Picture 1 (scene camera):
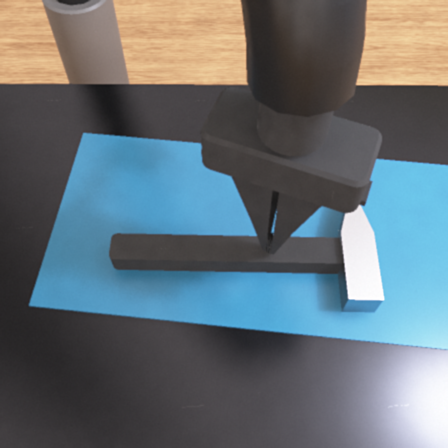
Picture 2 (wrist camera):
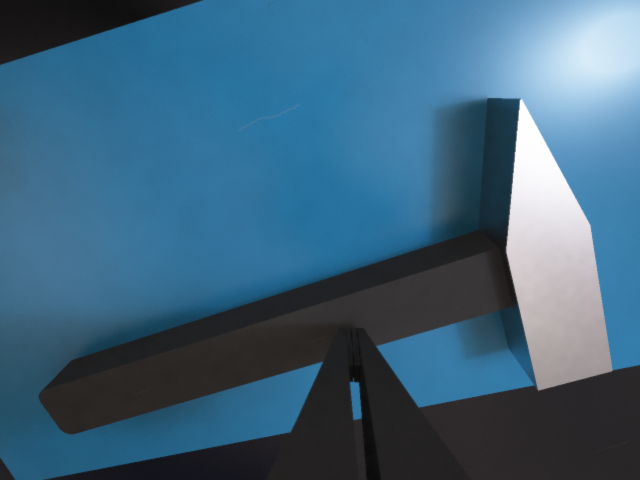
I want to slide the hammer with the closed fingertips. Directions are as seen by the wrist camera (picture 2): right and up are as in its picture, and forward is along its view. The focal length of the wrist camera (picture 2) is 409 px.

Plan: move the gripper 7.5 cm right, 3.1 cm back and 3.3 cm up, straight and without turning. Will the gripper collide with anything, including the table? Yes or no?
No
